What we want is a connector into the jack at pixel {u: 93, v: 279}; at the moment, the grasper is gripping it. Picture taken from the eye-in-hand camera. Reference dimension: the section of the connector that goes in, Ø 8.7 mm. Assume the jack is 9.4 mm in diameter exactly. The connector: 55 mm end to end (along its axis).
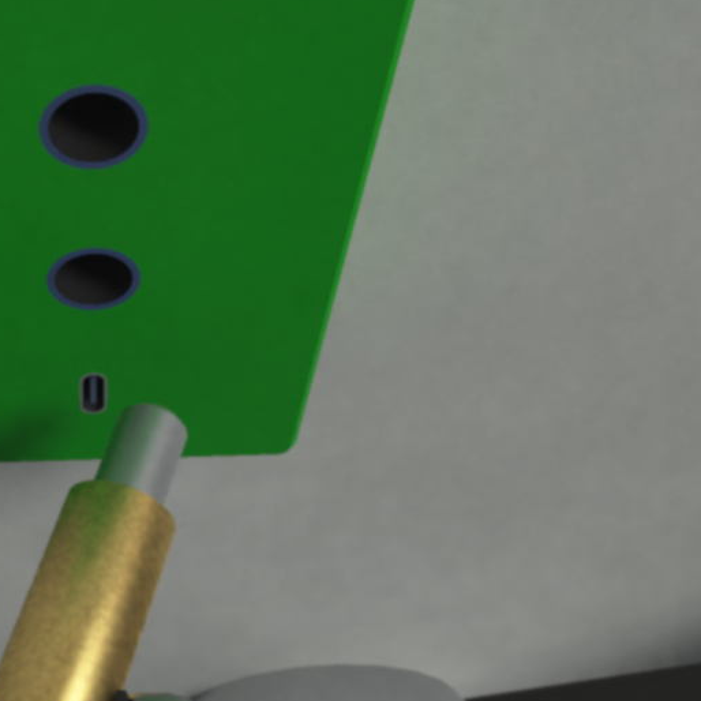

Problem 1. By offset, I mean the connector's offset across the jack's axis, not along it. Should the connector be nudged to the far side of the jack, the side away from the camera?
No

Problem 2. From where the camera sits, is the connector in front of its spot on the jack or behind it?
behind

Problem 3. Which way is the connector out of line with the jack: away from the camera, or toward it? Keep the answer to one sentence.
It is out of line away from the camera.

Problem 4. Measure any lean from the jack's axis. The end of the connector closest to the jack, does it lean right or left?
It leans right.

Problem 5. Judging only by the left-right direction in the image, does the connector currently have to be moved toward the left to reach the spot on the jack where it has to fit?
Yes

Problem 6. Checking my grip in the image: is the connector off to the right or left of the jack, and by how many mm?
Right, 6.4 mm

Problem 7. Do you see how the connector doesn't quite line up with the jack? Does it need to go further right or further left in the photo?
It needs to go further left.
